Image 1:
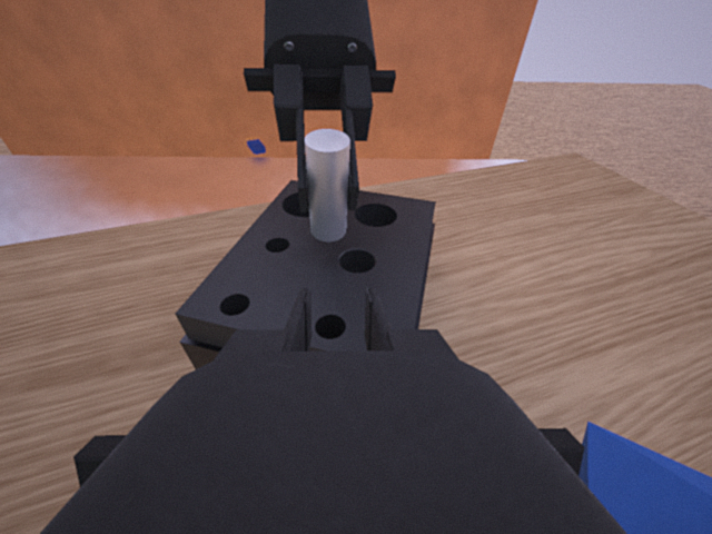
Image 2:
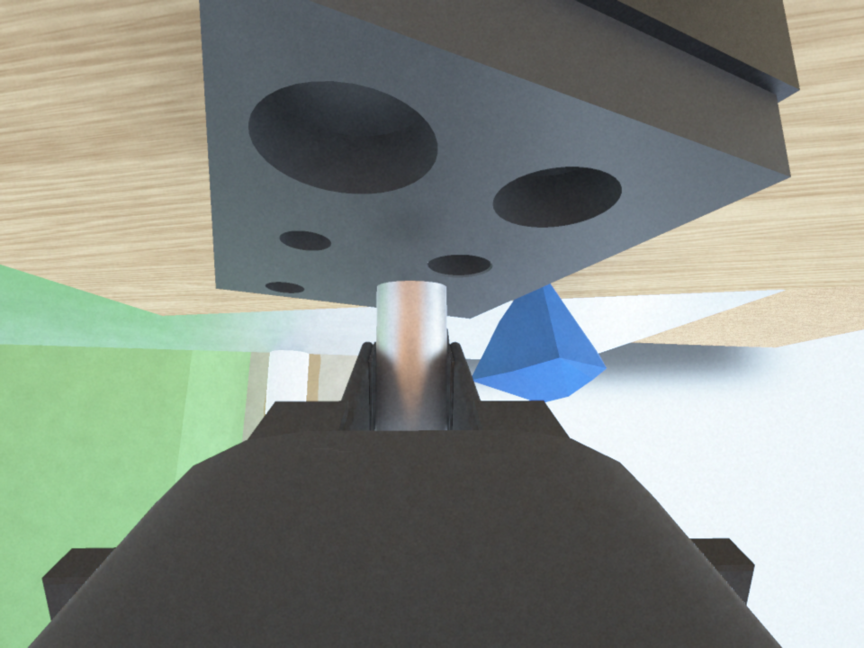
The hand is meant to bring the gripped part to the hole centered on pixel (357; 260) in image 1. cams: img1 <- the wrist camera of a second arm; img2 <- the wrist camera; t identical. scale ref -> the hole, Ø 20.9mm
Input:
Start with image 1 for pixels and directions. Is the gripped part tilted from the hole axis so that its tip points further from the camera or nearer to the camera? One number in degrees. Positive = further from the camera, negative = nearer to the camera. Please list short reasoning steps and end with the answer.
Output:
Tip at (328, 229)
50 mm back along its center line: (327, 148)
If it were straight, that would be at (325, 142)
The difference has a component of 5.1 px nearer to the camera
At about 0.86 px/mm, that's 5.1 / 0.86 = 5.9 mm
Its back end leans asin(5.9 / 50) = 7° that way, so its tip points further from the camera
So: 7
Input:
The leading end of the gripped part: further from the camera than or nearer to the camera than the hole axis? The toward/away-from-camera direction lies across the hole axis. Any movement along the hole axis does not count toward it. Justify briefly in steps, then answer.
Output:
Image 1: tip at (328, 229), hole at (357, 260)
Image 2: tip at (411, 287), hole at (459, 266)
Let g be the gap along the axis, d the offset away from image 1's camera, and s the offset to the right in image 1
s ≈ -16.5 mm
In image 1 it looks 17.2 mm out along the axis: 0.76 g + 0.65 d + 0.04 s = 17.2
In image 2 it looks 6.0 mm out along the axis: 0.94 g - 0.34 d + 0.06 s = 6.0
Solving: g = 12.2 mm, d = 13.2 mm
So: further
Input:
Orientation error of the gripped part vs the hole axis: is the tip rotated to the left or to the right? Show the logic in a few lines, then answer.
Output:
Tip at (328, 229)
50 mm back along its center line: (327, 148)
If it were straight, that would be at (325, 142)
The difference has a component of 2.8 px to the right
At about 2.13 px/mm, that's 2.8 / 2.13 = 1.3 mm
Its back end leans asin(1.3 / 50) = 1° that way, so its tip points to the left
So: left
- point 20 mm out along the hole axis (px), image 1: (358, 231)
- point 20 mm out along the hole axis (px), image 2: (459, 325)
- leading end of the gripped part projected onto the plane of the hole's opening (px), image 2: (412, 248)
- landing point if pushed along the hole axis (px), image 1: (329, 246)
